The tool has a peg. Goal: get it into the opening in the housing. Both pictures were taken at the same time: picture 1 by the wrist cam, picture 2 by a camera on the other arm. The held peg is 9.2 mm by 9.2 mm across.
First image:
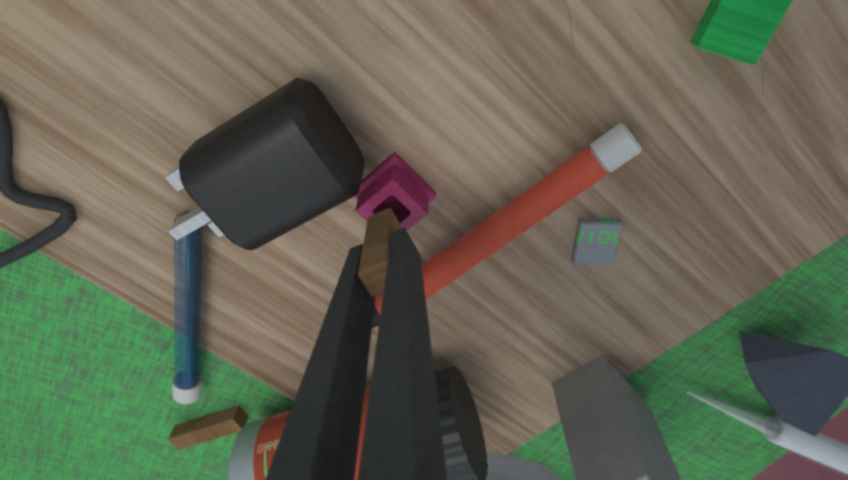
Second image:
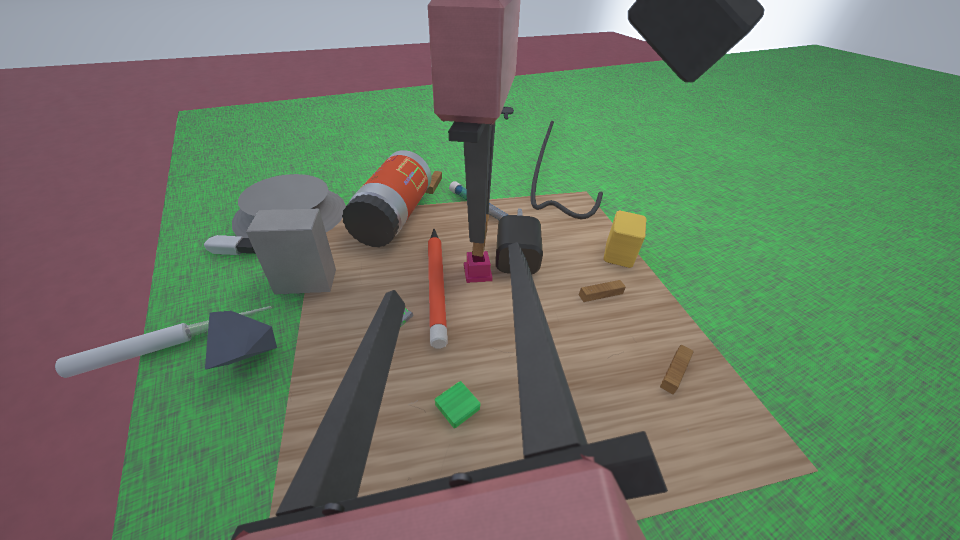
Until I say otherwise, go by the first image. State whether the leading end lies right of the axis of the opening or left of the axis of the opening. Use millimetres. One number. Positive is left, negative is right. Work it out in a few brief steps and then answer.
Leading end at (384, 223), opening at (391, 212)
Gap along the axis ≈ 3.9 mm
Pushed straight in, it lands at (385, 218)
Its miss has a component of 5.7 px left
Scale that way ≈ 2.9 px/mm
Offset = 5.7 / 2.9 = 2.0 mm
Answer: 2.0
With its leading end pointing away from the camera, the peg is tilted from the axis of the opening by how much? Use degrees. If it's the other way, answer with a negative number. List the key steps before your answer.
Leading end at (384, 223)
30 mm back along its center line: (380, 267)
If it were straight, that would be at (378, 274)
The difference has a component of 6.7 px closer to the camera
At about 2.78 px/mm, that's 6.7 / 2.78 = 2.4 mm
Its back end leans asin(2.4 / 30) = 5° that way, so its leading end points farther from the camera
Answer: 5
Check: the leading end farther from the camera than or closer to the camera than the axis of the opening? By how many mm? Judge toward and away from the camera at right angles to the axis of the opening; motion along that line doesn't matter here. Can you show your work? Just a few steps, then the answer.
The first image: leading end at (384, 223), opening at (391, 212)
The second image: leading end at (478, 252), opening at (478, 258)
Let g be the gap along the axis, d the offset away from the first image's camera, and s the offset to the right in the first image
s ≈ -1.9 mm
In the first image it looks 4.1 mm out along the axis: 0.49 g + 0.87 d + 0.01 s = 4.1
In the second image it looks 5.0 mm out along the axis: 0.77 g + 0.42 d - 0.49 s = 5.0
Solving: g = 3.9 mm, d = 2.5 mm
Answer: 2.5 mm farther
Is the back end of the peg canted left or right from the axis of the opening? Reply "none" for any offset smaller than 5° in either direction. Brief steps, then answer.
Leading end at (384, 223)
30 mm back along its center line: (380, 267)
If it were straight, that would be at (378, 274)
The difference has a component of 1.2 px right
At about 3.4 px/mm, that's 1.2 / 3.4 = 0.4 mm
Its back end leans asin(0.4 / 30) = 1° that way, so its leading end points left
Answer: none
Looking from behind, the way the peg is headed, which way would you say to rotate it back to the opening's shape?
Counterclockwise.
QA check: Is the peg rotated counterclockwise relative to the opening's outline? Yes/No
No
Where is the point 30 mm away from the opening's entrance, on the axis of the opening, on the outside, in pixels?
(386, 261)
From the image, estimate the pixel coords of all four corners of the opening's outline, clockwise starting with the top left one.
(370, 211), (391, 193), (412, 213), (391, 230)
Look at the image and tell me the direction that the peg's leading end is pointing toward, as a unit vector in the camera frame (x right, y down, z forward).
[-0.02, -0.46, 0.89]
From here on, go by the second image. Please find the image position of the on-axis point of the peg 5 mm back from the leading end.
(478, 247)
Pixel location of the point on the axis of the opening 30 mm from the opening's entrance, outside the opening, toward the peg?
(480, 228)
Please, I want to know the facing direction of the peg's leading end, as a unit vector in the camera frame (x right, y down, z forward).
[-0.10, 0.70, 0.71]
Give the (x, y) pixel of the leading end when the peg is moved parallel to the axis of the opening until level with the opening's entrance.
(477, 255)
